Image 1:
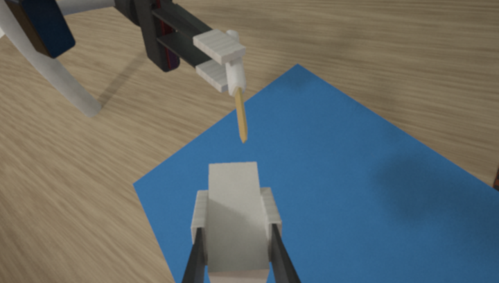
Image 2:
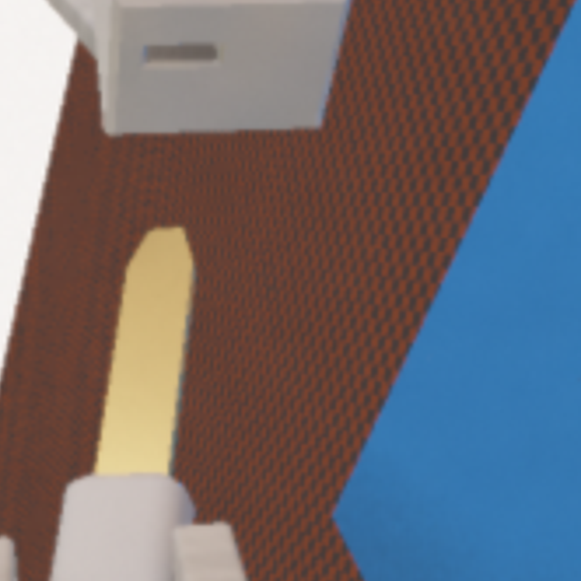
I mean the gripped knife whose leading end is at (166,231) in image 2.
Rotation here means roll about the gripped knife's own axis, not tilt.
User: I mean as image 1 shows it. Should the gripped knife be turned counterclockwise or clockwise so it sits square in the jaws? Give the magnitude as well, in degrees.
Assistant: counterclockwise, 15°
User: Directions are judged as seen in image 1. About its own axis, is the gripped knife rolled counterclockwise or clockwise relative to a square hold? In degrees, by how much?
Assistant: clockwise, 15°
